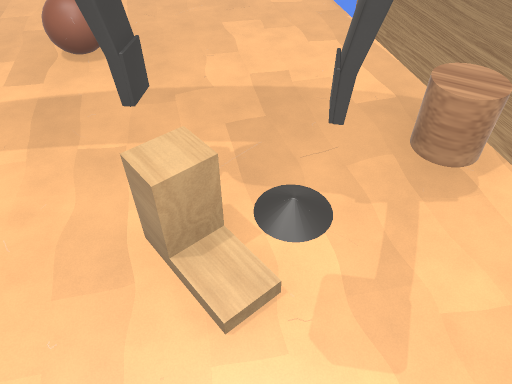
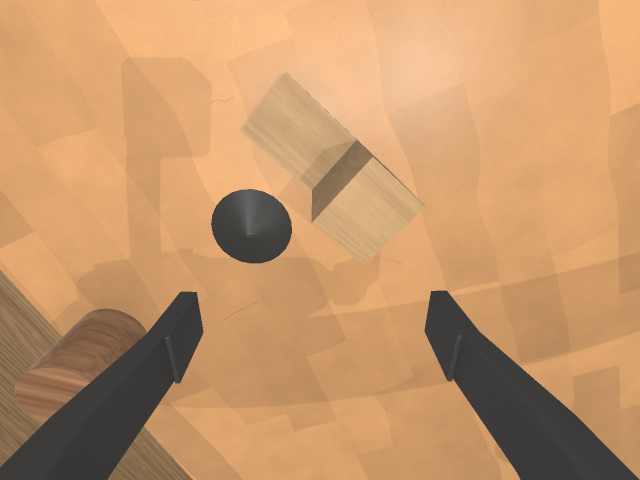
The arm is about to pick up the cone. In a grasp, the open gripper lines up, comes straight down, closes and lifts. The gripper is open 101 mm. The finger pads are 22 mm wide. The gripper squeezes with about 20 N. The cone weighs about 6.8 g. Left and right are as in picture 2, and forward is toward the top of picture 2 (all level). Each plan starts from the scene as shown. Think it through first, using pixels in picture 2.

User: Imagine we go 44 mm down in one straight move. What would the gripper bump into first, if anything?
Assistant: Path of the gripper's tip: (314, 311) to (314, 264)
Height above the table: 60 mm to 16 mm
Nothing is in the way.
Answer: Nothing

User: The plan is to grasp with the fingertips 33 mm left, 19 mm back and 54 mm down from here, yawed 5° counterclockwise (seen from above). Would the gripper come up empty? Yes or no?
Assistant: Open fingertips: (179, 291) and (342, 278)
Their height above the table: 7 mm
Way in: clear.
Between the pads: nothing. They close 13 mm to the side of it.
Answer: Yes

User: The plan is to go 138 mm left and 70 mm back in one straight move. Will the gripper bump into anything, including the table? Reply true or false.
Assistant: Path of the gripper's tip: (314, 311) to (52, 424)
Height above the table: 60 mm to 60 mm
Nothing is in the way.
Answer: false
